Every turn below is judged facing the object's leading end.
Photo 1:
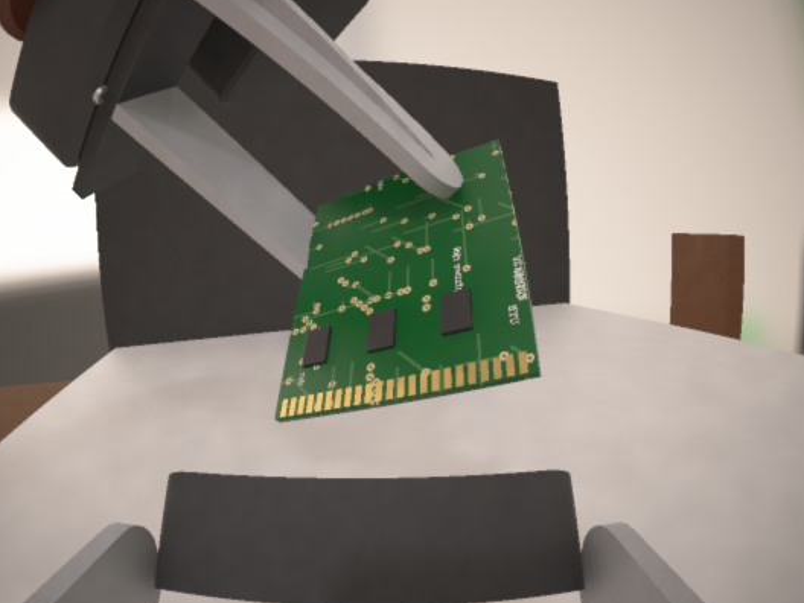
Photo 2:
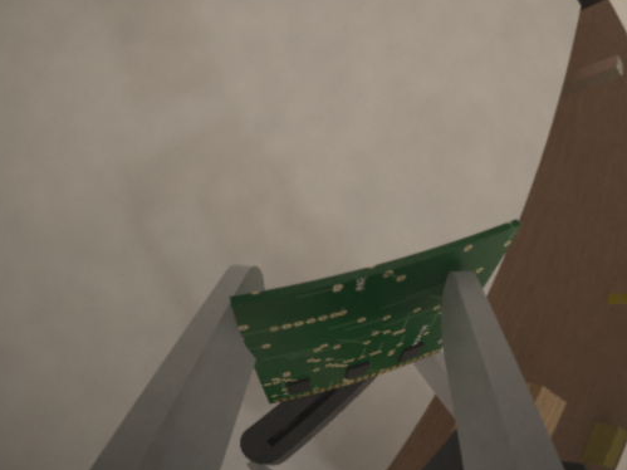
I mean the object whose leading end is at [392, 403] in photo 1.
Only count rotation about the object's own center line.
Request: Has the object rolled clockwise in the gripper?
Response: Yes
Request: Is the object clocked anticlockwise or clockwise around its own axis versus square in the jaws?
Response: Clockwise
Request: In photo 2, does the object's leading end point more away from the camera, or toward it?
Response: Away
